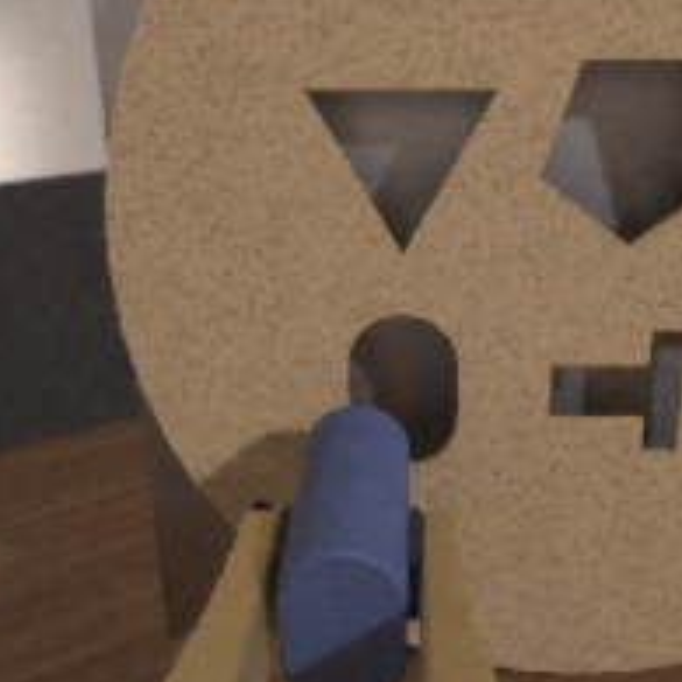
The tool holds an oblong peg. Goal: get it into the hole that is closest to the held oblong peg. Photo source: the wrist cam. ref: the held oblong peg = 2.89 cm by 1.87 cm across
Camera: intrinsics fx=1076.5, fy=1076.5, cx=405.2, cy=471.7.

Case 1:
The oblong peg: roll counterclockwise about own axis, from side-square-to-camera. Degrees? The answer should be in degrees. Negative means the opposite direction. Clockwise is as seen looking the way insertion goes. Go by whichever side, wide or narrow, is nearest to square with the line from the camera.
+7
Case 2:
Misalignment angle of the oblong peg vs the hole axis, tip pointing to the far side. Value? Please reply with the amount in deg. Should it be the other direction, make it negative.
-3
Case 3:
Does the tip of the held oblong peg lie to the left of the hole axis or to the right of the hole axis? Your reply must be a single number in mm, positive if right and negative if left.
-7
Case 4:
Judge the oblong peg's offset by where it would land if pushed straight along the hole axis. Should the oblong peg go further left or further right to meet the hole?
right
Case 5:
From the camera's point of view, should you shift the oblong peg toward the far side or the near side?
The near side
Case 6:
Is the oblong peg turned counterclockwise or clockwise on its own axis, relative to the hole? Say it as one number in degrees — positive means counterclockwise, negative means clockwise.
0
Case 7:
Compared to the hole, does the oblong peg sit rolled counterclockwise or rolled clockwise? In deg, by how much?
0 degrees
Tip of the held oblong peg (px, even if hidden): [358, 475]
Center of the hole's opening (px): [403, 394]
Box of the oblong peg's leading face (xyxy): [308, 407, 406, 538]
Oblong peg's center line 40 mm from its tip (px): [345, 606]
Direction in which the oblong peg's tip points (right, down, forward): [0.01, -0.49, 0.87]
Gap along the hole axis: 11 mm
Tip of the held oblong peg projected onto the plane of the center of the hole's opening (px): [361, 449]
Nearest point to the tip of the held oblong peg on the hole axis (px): [402, 417]
